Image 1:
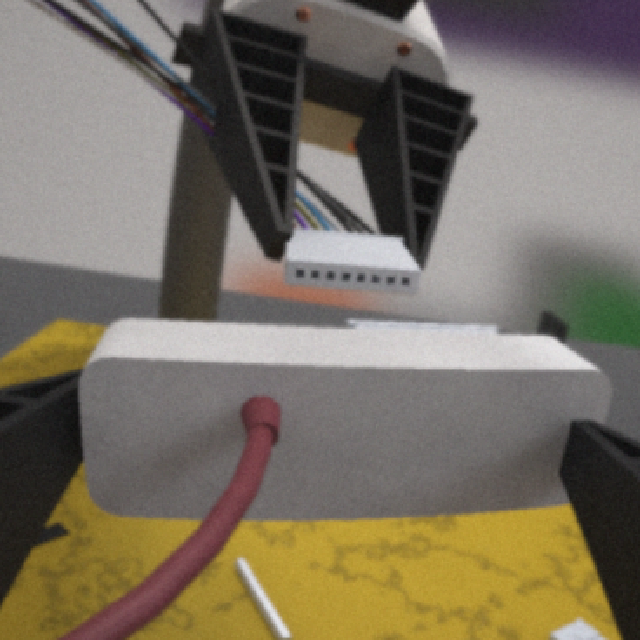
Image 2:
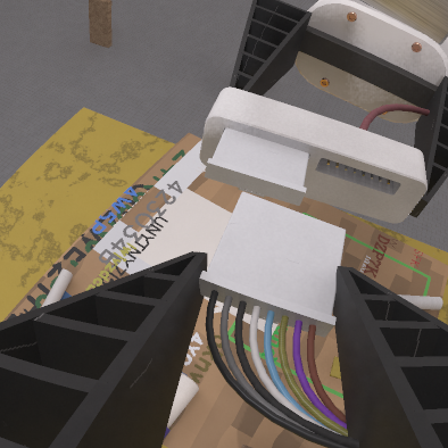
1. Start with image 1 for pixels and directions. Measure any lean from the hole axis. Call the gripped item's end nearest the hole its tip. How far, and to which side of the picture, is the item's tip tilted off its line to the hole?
6° to the left
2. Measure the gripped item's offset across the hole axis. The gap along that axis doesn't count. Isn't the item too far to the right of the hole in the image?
Yes
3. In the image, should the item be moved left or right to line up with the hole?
Left
